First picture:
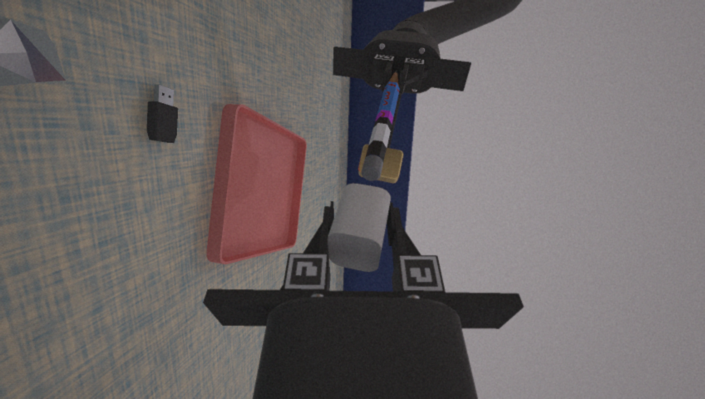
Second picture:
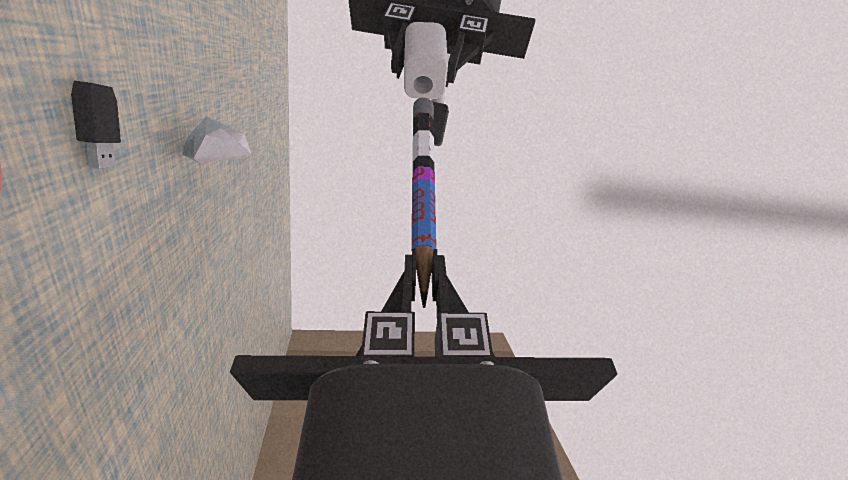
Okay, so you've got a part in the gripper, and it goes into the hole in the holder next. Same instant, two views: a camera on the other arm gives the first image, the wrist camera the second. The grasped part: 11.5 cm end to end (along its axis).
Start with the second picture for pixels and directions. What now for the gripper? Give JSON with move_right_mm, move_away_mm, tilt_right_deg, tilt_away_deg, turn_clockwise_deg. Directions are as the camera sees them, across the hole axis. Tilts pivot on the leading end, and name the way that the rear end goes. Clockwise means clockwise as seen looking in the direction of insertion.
{"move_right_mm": -0.1, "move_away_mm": 0.5, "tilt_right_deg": 0, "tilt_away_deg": -4, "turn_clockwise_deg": 0}
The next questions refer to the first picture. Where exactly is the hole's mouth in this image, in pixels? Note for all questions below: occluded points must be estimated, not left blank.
(364, 197)
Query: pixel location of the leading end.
(370, 175)
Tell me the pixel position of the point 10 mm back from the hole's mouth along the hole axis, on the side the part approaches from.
(367, 183)
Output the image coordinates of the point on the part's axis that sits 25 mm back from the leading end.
(377, 145)
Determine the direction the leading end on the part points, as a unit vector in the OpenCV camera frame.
[-0.22, 0.77, -0.61]
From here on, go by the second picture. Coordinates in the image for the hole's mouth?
(422, 85)
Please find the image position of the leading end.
(423, 104)
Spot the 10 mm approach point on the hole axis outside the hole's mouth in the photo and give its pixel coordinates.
(423, 96)
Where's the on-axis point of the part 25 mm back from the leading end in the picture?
(423, 138)
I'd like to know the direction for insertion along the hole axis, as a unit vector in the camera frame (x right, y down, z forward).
[0.00, -0.86, 0.52]
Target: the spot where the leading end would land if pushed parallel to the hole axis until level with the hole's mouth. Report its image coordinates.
(423, 84)
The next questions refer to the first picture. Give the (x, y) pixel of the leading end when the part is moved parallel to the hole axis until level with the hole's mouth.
(364, 198)
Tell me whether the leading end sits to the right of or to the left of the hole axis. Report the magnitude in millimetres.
0.1 mm right
